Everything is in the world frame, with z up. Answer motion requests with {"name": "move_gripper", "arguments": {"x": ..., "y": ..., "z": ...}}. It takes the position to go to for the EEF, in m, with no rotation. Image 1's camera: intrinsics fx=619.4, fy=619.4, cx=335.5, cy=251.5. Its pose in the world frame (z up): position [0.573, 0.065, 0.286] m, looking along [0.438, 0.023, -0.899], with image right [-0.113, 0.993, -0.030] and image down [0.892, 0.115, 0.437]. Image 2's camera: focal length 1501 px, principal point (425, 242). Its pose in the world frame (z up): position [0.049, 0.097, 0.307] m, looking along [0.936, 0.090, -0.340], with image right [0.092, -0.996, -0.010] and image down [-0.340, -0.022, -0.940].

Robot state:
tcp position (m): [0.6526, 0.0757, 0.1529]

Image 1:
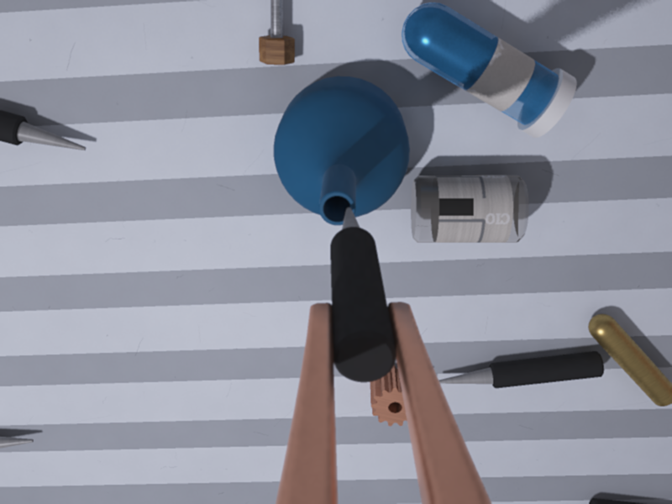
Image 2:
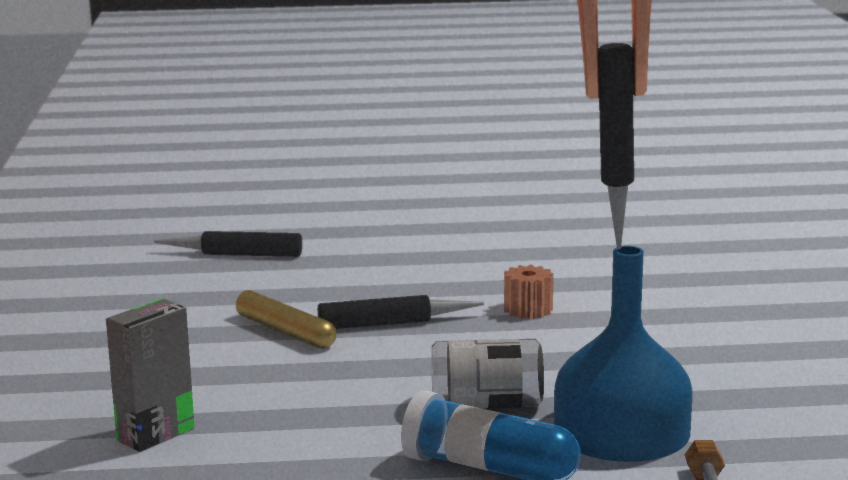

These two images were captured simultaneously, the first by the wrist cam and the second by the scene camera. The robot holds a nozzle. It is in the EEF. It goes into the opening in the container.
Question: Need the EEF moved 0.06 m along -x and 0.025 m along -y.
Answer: {"name": "move_gripper", "arguments": {"x": 0.5926, "y": 0.0507, "z": 0.1529}}
